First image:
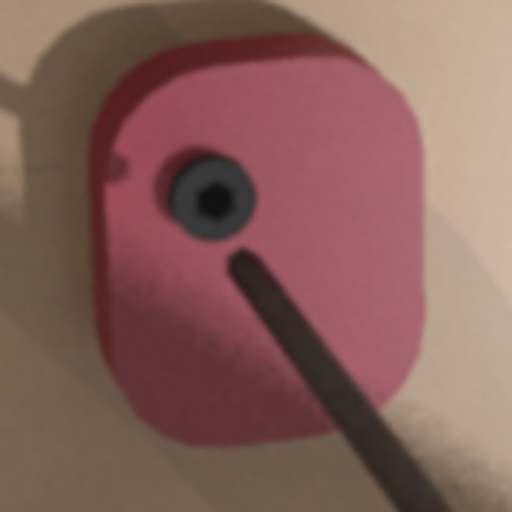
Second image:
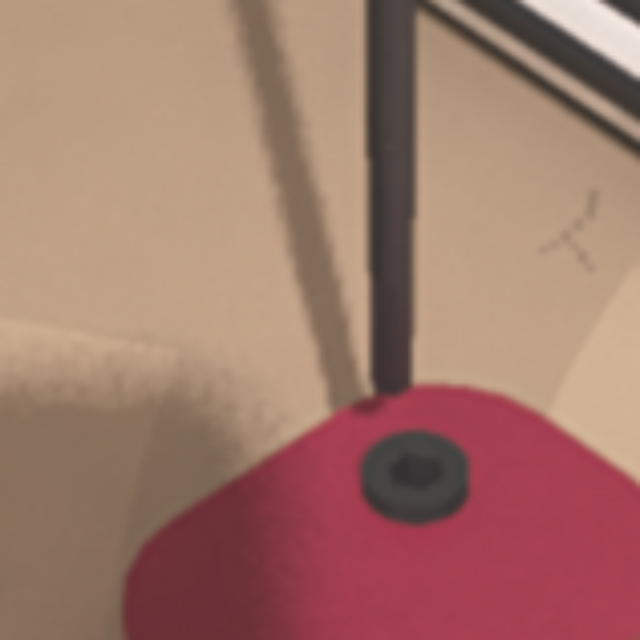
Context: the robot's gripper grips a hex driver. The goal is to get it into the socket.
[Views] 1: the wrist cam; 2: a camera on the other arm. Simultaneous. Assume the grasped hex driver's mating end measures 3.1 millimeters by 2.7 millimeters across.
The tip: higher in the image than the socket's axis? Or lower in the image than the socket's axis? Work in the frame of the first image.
Lower
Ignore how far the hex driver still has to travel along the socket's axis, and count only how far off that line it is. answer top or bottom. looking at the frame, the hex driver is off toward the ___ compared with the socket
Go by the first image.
bottom
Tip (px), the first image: (241, 262)
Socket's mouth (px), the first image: (215, 201)
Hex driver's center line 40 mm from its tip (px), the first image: (397, 473)
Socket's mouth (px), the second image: (415, 467)
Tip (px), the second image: (390, 384)
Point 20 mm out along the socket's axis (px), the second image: (417, 243)
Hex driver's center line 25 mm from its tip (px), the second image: (391, 79)
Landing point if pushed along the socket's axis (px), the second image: (390, 481)
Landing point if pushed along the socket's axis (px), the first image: (213, 225)
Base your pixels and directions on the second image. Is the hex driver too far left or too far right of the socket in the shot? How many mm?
Left, 1.7 mm
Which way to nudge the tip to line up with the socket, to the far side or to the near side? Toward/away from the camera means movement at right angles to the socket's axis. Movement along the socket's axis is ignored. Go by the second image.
Far side
